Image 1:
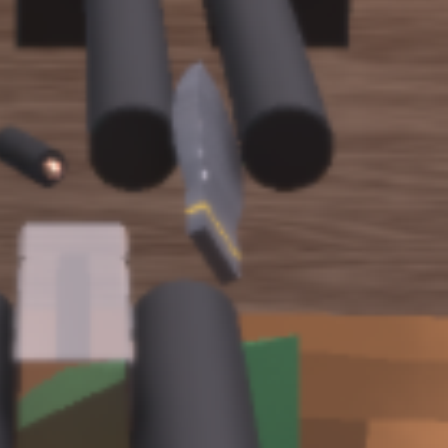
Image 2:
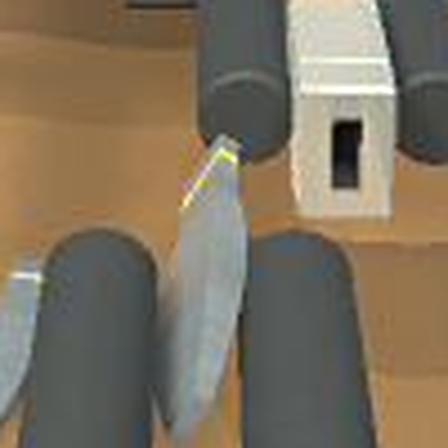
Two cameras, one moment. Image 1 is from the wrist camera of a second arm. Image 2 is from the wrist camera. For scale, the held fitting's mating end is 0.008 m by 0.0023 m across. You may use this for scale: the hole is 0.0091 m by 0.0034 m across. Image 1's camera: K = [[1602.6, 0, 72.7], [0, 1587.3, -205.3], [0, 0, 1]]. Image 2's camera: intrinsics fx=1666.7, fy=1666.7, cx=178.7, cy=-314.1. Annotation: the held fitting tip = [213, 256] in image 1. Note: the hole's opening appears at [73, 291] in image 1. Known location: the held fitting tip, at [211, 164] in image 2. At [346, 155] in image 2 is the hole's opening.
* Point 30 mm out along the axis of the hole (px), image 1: [73, 156]
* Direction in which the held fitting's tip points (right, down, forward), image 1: [-0.06, 0.29, -0.96]
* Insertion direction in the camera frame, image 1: [0.00, 0.27, -0.96]
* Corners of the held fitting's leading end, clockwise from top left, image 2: [221, 131], [239, 141], [202, 195], [185, 186]
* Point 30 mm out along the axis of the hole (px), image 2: [372, 317]
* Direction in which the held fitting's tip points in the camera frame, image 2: [0.07, -0.24, 0.97]
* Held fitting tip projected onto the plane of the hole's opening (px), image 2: [211, 143]
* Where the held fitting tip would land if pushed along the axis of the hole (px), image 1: [217, 279]
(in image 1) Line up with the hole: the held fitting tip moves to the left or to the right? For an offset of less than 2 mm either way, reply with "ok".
Left
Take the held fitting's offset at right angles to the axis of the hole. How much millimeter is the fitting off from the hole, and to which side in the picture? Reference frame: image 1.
15.6 mm to the right
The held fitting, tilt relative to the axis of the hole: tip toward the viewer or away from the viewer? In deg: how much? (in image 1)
1 deg away
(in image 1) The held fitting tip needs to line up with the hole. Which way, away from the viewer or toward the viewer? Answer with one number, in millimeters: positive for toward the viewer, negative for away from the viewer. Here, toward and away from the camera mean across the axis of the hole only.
-0.2
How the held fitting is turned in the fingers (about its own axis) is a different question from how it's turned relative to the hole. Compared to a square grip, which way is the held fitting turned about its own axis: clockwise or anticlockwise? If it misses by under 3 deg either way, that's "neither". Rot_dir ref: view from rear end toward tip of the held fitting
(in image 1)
Clockwise
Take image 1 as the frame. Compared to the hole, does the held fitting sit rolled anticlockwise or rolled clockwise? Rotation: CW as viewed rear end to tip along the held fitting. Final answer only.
Clockwise
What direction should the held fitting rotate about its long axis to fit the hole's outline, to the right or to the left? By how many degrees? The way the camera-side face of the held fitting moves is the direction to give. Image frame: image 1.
31 deg right
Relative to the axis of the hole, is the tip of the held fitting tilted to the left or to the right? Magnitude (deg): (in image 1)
3 deg left
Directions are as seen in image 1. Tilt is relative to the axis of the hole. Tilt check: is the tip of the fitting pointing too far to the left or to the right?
left
